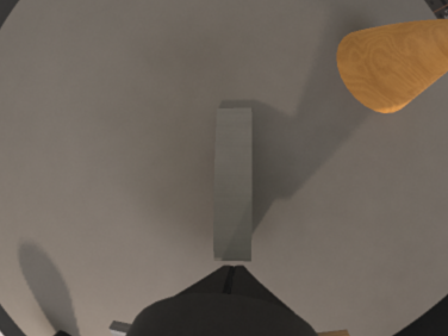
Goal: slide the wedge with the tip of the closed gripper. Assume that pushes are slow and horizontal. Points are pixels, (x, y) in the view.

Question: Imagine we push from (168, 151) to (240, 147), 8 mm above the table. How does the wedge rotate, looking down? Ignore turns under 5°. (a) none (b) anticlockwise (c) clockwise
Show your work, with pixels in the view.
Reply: In the view, it goes mostly right.
The center of mass is at (234, 197).
The push's line passes above the center of mass.
Pushing right, above the center of mass, turns it clockwise.
Answer: c
